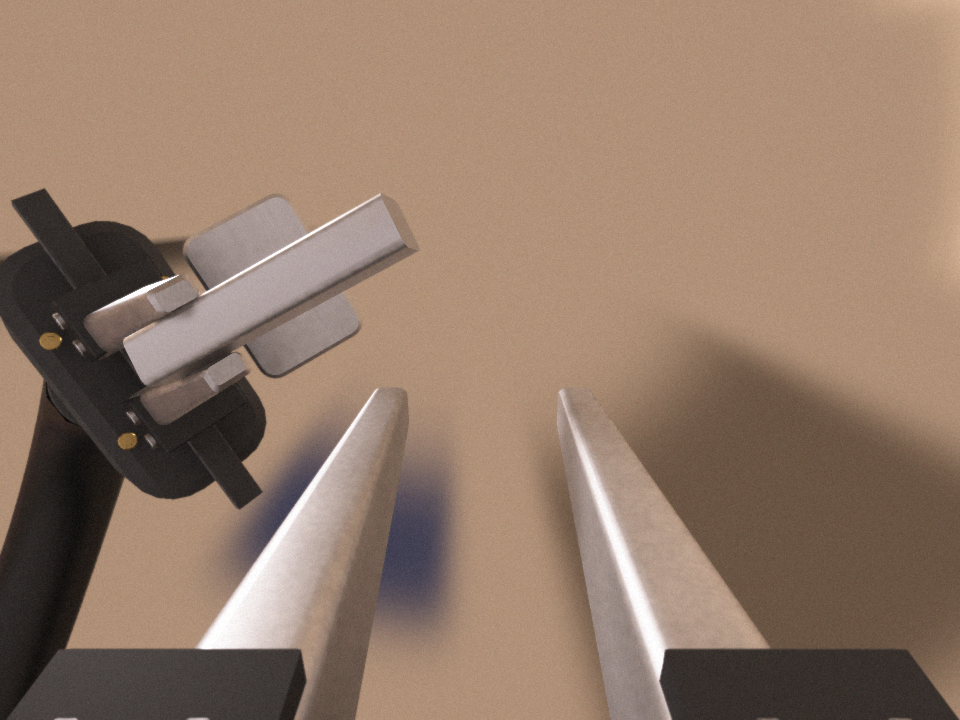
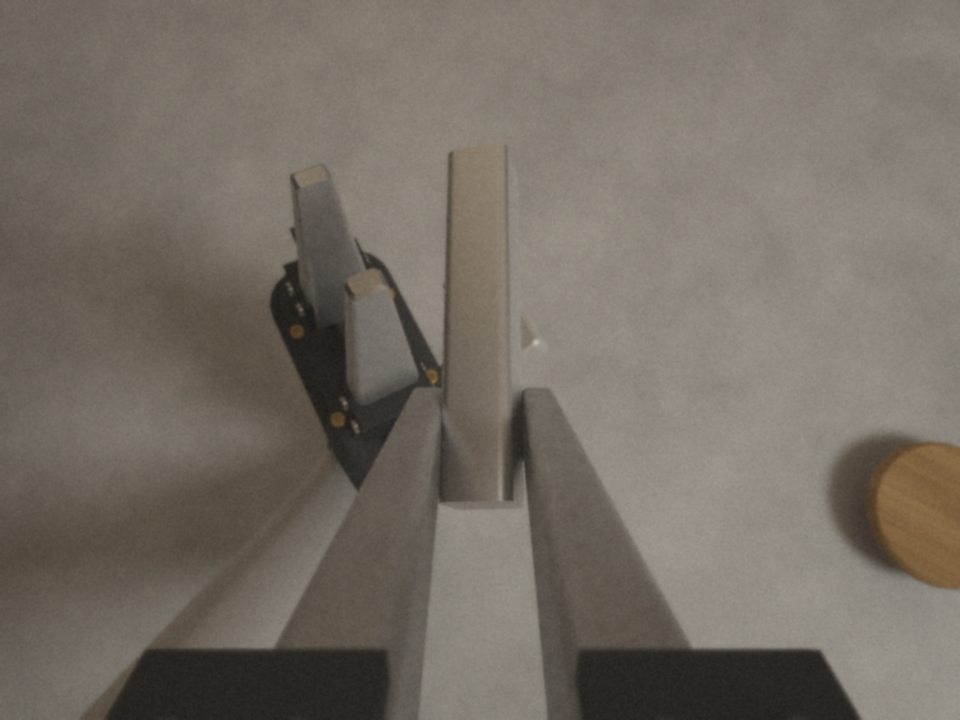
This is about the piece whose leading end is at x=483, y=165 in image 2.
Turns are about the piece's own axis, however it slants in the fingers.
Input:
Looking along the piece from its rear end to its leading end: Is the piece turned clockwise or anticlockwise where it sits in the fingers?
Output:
anticlockwise
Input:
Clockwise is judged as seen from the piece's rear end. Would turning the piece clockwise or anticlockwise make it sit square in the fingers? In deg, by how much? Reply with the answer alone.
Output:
15.1° clockwise
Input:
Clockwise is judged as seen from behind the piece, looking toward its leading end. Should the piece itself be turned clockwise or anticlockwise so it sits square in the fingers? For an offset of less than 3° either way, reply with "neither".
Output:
clockwise
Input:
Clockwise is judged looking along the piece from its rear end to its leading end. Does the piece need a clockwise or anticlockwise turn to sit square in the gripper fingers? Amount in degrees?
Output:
15.1° clockwise
